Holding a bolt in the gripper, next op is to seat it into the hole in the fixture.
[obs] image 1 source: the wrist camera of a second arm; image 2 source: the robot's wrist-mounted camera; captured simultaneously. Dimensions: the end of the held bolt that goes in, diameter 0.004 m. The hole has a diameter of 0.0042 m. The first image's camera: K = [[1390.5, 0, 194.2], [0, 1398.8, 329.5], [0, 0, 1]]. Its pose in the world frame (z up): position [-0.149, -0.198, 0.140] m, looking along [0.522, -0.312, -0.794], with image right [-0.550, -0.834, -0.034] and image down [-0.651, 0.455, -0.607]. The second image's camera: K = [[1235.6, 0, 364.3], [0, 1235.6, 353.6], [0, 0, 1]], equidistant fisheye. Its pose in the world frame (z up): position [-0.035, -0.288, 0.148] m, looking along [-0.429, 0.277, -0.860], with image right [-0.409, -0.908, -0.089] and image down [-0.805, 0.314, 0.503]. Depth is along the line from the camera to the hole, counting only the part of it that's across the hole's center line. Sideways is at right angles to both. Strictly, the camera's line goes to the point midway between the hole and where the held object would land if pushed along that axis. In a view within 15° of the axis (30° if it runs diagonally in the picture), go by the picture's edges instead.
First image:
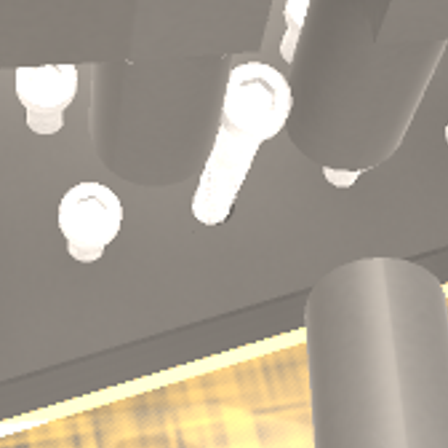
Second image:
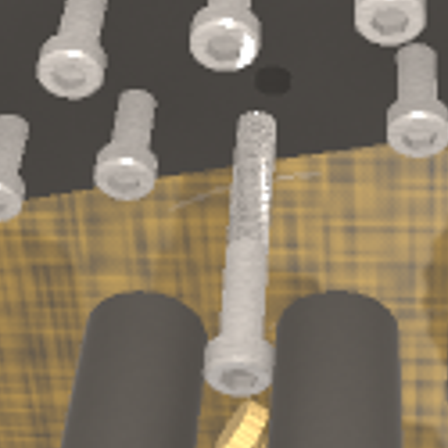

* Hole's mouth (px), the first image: [216, 205]
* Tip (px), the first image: [210, 206]
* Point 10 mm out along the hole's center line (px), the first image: [229, 175]
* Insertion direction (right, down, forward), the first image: [-0.12, 0.22, 0.97]
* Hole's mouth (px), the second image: [272, 81]
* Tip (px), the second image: [257, 123]
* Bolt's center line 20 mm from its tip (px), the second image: [245, 279]
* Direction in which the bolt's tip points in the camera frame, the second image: [0.00, -0.83, 0.56]
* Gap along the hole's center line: 0.0047 m
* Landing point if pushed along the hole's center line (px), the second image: [259, 92]
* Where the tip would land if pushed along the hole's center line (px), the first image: [204, 220]

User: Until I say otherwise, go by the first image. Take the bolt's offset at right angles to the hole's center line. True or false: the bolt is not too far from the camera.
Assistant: True

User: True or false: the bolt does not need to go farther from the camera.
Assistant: False

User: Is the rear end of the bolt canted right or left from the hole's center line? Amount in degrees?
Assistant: 0 deg

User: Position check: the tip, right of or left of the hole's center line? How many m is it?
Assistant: 0.0005 m left
